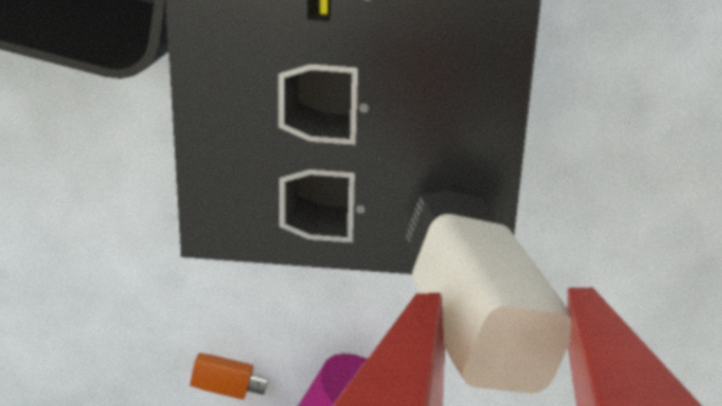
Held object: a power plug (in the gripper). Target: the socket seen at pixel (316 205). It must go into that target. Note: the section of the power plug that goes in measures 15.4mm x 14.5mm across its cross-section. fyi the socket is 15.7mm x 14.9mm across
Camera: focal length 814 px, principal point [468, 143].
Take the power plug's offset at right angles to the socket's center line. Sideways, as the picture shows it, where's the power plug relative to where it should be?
Too far right

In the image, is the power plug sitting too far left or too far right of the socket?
Right

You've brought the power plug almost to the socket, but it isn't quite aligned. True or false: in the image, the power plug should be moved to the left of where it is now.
True

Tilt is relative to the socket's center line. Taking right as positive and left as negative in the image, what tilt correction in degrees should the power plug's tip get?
18°

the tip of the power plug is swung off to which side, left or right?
left

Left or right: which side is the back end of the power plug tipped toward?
Right

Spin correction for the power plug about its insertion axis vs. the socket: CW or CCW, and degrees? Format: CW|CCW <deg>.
CCW 16

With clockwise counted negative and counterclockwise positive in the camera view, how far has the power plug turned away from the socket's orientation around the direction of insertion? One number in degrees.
-16°

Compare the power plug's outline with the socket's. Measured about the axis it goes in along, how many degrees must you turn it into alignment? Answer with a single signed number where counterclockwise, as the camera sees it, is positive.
+16 degrees
